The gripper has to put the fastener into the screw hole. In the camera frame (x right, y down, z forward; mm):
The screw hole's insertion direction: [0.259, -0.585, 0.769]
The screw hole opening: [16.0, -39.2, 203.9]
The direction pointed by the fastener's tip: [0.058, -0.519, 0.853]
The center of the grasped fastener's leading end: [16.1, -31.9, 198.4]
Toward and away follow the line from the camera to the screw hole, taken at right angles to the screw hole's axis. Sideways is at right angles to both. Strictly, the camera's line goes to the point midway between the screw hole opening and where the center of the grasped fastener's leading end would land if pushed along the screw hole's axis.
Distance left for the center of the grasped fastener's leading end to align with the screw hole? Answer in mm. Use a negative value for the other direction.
3.1

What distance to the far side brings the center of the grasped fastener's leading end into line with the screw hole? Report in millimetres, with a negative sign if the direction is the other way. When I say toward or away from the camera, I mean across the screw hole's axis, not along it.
-1.7

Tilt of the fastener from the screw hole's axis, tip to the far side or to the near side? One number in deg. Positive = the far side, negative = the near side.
9

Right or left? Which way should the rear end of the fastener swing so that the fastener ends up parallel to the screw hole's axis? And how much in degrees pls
9 degrees left
